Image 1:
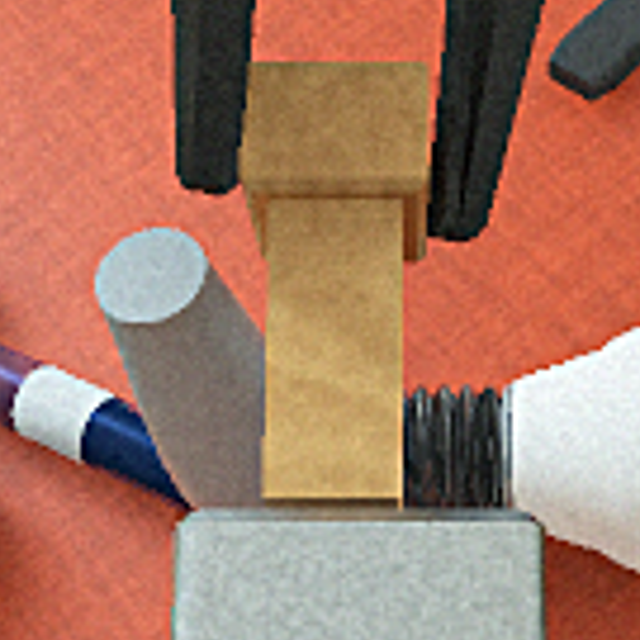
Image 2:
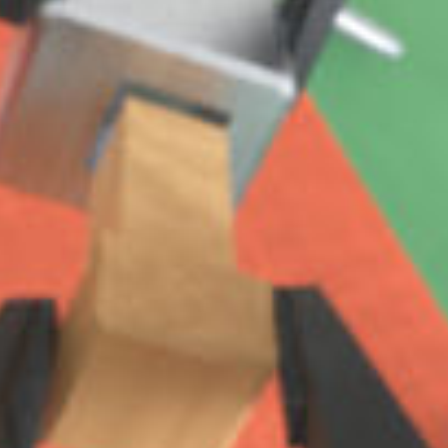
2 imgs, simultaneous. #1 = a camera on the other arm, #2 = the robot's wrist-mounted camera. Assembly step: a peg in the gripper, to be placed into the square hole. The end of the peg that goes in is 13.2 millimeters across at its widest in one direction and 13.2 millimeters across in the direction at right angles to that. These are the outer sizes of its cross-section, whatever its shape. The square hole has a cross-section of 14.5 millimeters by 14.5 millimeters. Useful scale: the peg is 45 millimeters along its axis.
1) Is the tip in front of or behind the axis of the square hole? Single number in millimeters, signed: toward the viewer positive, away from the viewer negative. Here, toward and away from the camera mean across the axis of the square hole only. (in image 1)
0.0

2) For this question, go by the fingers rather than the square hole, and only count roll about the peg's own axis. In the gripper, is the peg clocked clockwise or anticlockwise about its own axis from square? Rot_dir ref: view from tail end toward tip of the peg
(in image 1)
Clockwise

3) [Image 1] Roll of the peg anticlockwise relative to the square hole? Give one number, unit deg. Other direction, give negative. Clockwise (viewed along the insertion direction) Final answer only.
0

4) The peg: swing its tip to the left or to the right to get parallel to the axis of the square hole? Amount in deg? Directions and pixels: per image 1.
0°

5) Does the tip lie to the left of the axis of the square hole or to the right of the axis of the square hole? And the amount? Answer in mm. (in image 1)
Left, 0.1 mm
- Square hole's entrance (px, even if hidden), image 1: (337, 540)
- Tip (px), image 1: (336, 514)
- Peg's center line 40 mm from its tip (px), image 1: (340, 145)
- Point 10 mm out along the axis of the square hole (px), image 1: (338, 443)
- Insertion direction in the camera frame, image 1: [0.00, 0.99, -0.17]
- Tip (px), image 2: (158, 154)
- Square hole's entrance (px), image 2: (157, 143)
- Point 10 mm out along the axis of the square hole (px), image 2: (156, 187)
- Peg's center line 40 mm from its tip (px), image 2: (155, 376)
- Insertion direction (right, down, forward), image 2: [-0.03, -0.56, 0.83]
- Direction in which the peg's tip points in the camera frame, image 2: [-0.02, -0.56, 0.83]
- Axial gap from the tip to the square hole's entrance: 2.7 mm
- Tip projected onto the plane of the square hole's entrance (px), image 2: (158, 143)
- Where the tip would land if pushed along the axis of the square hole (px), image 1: (335, 540)
